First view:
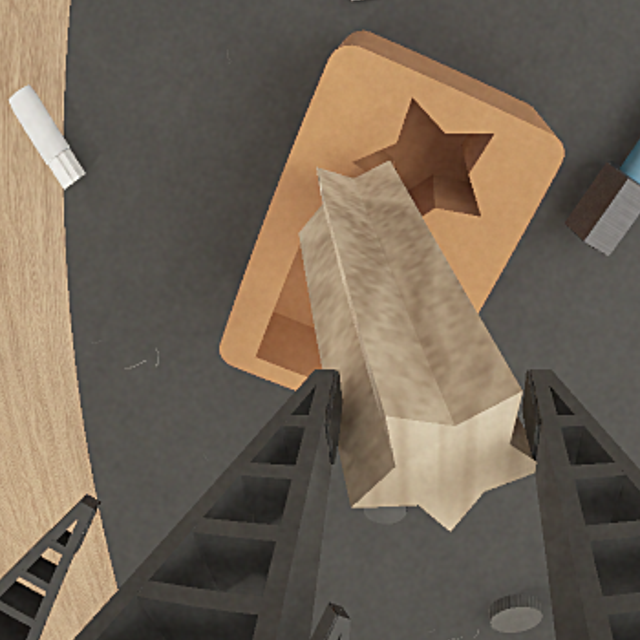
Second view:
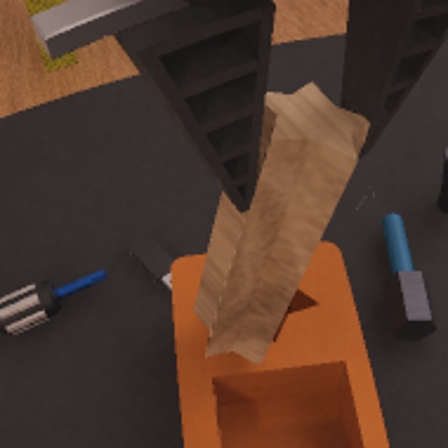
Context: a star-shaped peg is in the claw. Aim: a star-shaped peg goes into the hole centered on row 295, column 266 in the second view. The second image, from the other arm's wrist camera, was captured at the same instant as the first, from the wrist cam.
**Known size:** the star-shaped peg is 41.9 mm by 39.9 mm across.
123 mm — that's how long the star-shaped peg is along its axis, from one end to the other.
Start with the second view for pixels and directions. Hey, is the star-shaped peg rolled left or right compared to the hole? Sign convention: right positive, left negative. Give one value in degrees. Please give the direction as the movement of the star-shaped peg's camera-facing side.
25

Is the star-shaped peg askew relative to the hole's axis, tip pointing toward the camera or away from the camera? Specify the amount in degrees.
toward, 4°

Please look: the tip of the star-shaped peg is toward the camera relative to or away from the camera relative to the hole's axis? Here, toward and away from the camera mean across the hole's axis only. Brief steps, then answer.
The second view: tip at (235, 329), hole at (266, 295)
The first view: tip at (355, 210), hole at (427, 170)
Let g be the gap along the axis, d the offset away from the second view's camera, and s the offset to the right in the second view
s ≈ -15.9 mm
In the second view it looks -16.4 mm out along the axis: 0.54 g + 0.84 d + 0.04 s = -16.4
In the first view it looks 12.3 mm out along the axis: 0.31 g - 0.77 d + 0.55 s = 12.3
Solving: g = 8.2 mm, d = -24.0 mm
Answer: toward

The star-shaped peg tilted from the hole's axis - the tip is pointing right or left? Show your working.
Tip at (235, 329)
50 mm back along its center line: (259, 263)
If it were straight, that would be at (231, 268)
The difference has a component of 28.1 px right
At about 2.5 px/mm, that's 28.1 / 2.5 = 11.2 mm
Its tail end leans asin(11.2 / 50) = 13° that way, so its tip points left
Answer: left

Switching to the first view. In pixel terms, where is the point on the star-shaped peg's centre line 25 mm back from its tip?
(366, 242)

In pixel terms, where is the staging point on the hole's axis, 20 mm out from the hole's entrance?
(428, 188)

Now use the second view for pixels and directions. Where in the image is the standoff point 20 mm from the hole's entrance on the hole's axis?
(267, 273)

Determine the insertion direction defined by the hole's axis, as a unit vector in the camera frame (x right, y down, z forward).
[-0.01, 0.45, 0.89]

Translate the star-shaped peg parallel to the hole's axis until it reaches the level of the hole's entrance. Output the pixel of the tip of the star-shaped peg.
(235, 337)

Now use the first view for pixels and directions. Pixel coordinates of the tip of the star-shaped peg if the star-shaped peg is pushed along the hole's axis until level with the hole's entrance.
(357, 201)

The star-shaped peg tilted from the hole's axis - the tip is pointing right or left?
left

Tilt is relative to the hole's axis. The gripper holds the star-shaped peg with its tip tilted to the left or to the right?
The tip is tilted to the left.
